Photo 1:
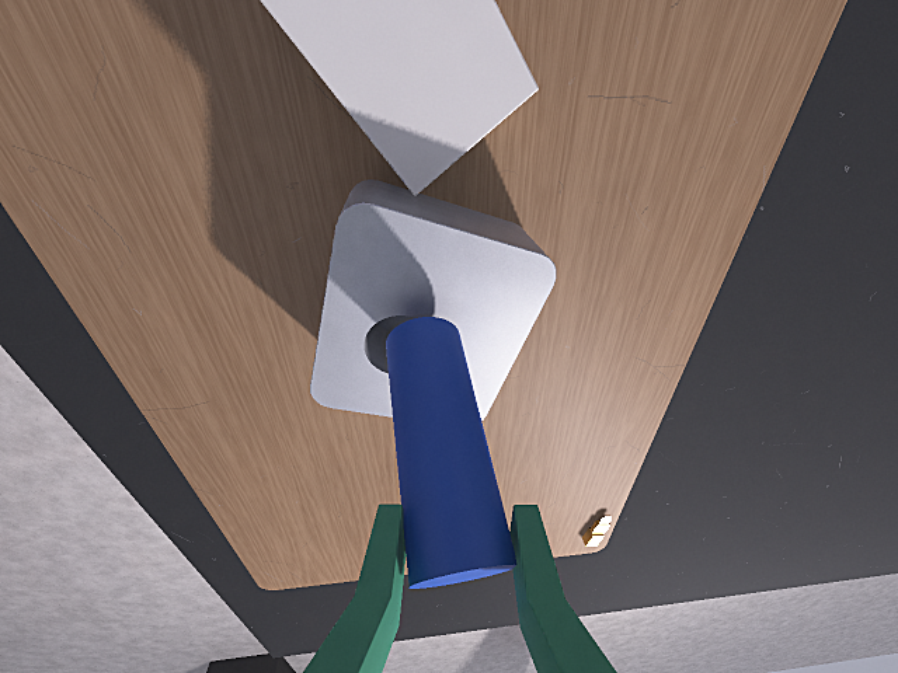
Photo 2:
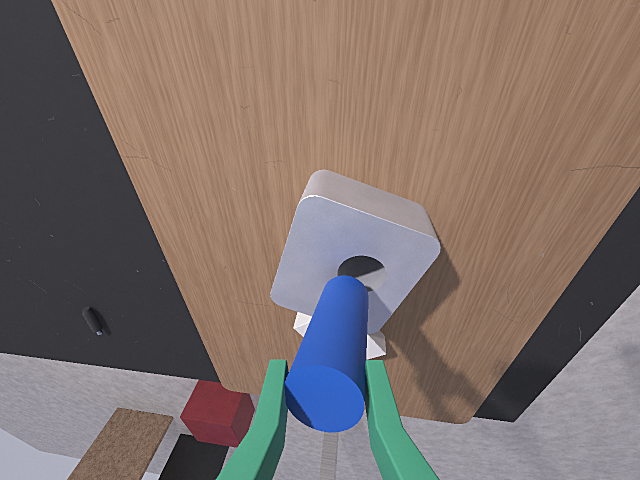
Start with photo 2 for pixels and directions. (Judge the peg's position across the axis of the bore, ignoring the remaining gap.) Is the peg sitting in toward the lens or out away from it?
out
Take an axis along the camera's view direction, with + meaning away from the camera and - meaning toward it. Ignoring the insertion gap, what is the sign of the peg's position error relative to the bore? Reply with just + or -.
+
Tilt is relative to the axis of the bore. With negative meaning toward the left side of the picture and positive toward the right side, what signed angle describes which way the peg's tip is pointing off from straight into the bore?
+3°
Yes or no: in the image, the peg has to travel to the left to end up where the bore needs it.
No
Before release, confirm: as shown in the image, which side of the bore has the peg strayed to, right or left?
Left
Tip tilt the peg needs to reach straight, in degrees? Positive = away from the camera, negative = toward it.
-19°
